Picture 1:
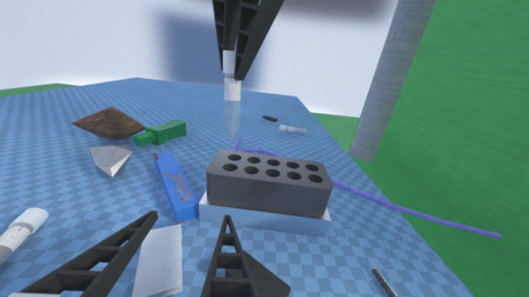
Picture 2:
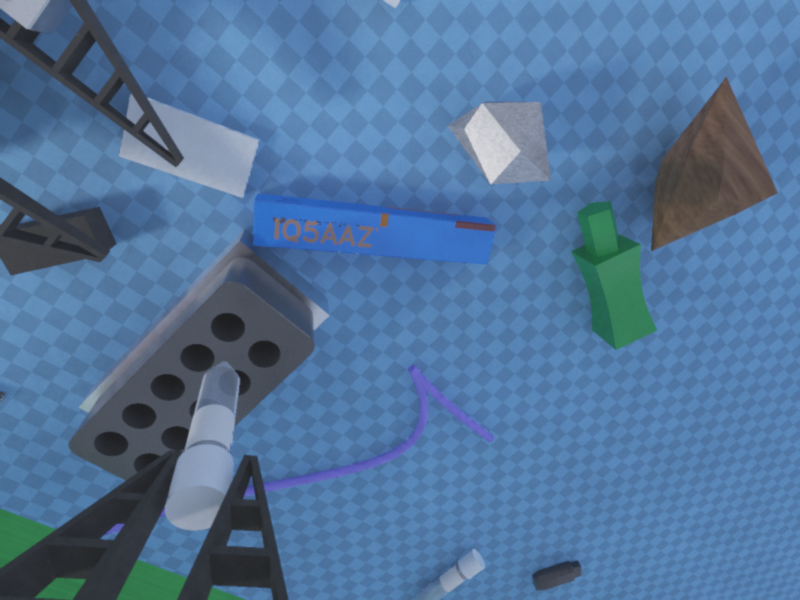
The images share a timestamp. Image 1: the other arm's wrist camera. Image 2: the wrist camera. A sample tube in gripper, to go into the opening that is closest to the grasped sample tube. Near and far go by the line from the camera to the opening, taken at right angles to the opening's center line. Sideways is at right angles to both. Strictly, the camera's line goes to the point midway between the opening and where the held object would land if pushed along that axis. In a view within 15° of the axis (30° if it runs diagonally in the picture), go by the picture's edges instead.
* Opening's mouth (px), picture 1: (230, 167)
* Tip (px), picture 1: (231, 138)
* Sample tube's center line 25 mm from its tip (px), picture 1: (232, 107)
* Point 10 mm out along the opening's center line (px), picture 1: (230, 156)
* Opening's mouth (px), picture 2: (228, 327)
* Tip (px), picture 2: (224, 364)
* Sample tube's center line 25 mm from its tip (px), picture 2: (216, 408)
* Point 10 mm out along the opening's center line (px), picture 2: (224, 339)
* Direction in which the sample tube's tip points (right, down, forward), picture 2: [-0.23, -0.40, 0.89]
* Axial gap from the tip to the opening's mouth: 25.5 mm
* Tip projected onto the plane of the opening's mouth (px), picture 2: (234, 331)
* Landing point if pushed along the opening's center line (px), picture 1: (230, 165)
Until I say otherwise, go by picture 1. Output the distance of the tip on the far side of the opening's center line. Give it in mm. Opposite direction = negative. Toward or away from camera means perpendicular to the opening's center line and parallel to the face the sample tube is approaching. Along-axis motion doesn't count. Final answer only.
+2.8
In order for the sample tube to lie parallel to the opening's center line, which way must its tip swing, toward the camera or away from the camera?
Away
